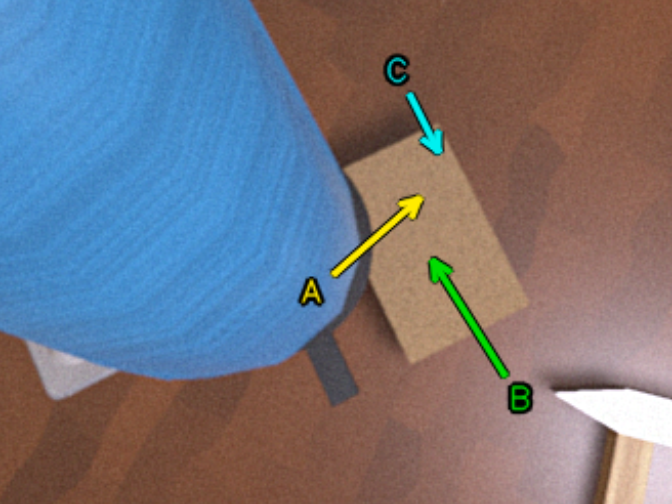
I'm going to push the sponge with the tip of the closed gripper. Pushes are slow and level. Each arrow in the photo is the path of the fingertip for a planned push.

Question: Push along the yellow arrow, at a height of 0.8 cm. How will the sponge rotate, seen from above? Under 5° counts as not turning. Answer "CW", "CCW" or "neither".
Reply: CW
